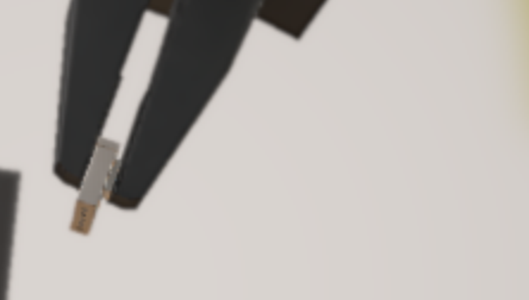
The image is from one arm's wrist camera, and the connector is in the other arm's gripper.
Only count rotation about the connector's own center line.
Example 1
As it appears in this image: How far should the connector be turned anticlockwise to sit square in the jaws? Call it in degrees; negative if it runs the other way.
-9
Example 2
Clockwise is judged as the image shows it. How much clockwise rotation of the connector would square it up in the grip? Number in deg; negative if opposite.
+9
